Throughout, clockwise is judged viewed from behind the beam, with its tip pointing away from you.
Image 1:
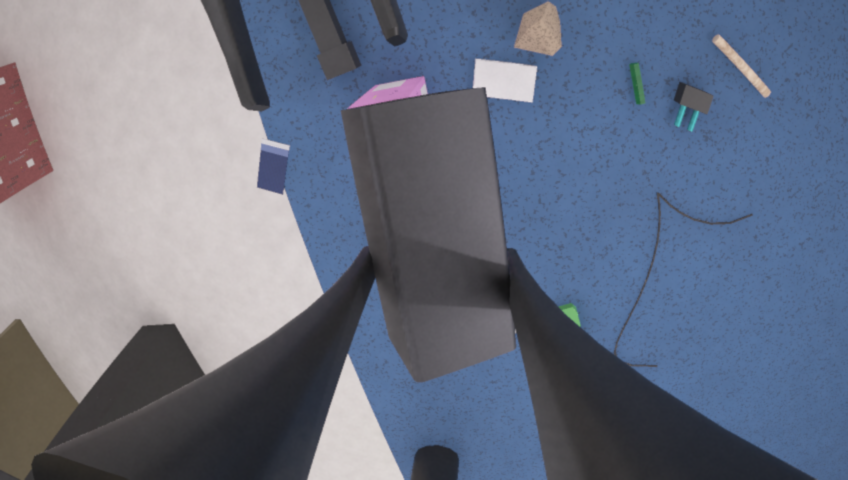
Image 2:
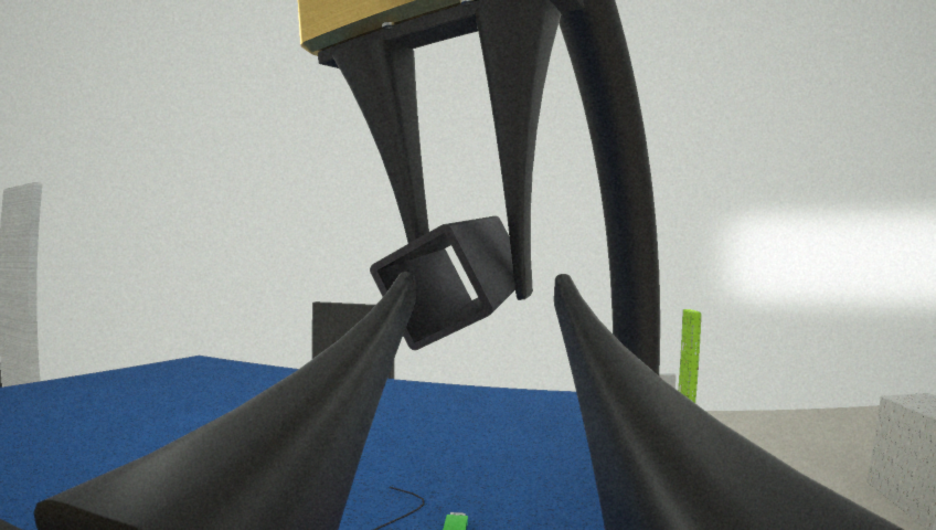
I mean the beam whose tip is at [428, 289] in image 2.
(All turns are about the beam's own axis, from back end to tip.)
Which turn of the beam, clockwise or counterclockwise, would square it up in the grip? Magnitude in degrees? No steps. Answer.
counterclockwise, 22°
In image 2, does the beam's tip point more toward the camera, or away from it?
toward
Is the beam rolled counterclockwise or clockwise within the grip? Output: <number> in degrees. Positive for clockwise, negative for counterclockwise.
+22
